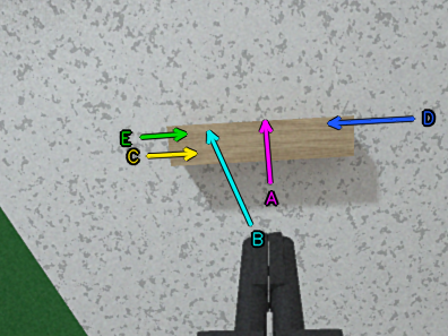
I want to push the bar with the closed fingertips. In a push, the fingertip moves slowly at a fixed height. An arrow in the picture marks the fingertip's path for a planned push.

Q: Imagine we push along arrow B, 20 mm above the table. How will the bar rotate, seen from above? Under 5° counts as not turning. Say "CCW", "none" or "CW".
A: CW
